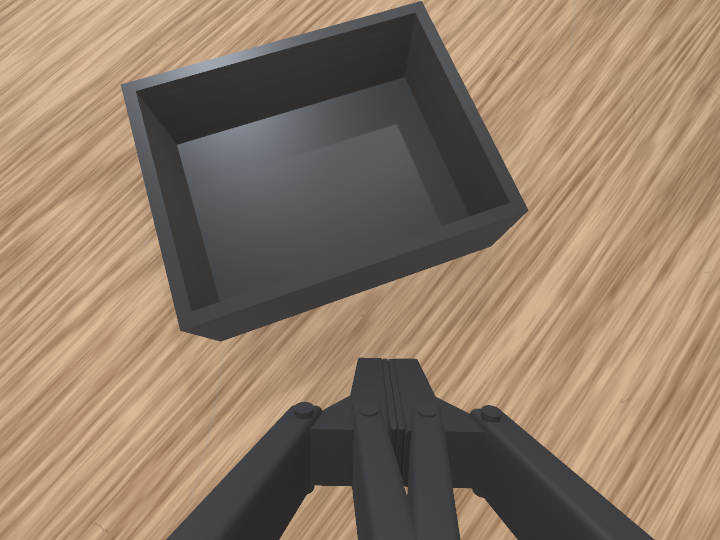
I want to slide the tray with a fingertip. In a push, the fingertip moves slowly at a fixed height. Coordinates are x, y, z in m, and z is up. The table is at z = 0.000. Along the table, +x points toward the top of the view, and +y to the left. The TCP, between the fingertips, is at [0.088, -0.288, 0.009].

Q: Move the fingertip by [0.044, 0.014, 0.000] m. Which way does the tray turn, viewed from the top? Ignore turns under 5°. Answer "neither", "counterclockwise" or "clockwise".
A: neither

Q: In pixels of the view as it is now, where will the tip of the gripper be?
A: [345, 248]

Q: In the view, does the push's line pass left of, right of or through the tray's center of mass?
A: Through it

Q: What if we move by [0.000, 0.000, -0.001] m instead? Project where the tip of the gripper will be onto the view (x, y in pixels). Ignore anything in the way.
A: [386, 380]

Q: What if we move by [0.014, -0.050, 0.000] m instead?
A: [538, 337]
